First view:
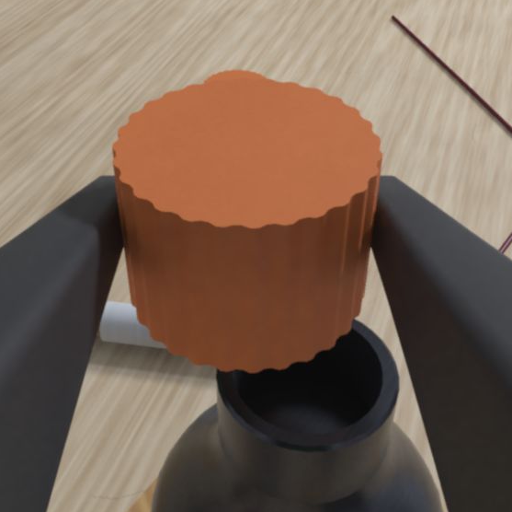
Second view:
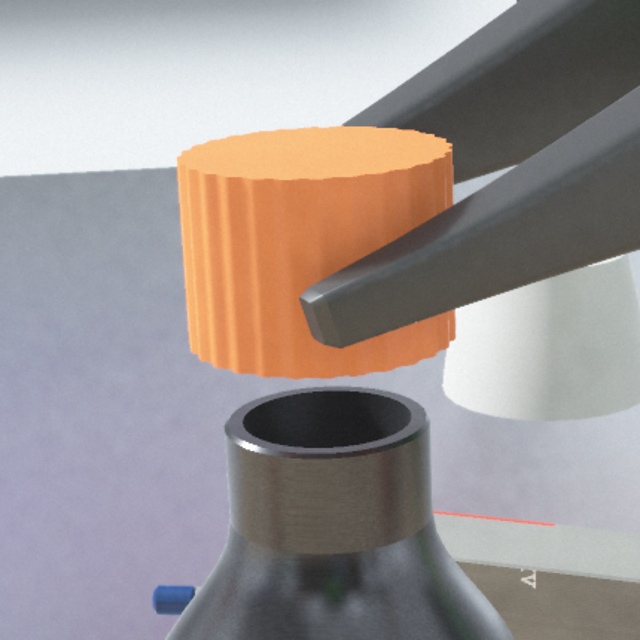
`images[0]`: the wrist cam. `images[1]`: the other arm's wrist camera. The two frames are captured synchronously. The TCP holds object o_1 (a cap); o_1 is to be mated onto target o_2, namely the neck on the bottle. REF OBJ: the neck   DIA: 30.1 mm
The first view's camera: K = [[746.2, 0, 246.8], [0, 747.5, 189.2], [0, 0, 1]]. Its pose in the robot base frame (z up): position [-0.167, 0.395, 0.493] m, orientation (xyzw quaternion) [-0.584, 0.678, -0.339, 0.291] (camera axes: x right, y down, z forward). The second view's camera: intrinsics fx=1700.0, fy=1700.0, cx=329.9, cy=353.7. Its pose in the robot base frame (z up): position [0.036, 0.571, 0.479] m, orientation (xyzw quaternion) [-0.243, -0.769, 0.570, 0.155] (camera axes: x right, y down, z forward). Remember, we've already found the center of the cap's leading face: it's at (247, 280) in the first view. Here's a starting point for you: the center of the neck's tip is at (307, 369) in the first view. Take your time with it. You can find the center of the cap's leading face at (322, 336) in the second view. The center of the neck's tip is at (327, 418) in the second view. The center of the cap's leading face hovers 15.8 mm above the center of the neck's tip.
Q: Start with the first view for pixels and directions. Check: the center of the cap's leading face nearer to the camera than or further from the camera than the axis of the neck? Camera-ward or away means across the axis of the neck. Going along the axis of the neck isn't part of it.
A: further

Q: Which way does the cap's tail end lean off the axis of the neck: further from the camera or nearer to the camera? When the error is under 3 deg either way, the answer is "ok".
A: ok
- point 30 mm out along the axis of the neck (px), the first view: (318, 229)
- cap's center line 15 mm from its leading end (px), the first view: (247, 204)
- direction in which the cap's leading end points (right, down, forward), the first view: [0.00, 0.80, 0.60]
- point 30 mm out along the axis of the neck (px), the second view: (318, 217)
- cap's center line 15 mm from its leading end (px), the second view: (318, 229)
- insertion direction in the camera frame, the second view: [0.04, 0.95, 0.30]
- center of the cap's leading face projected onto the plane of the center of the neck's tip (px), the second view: (327, 444)
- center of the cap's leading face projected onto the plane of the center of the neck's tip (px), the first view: (247, 347)
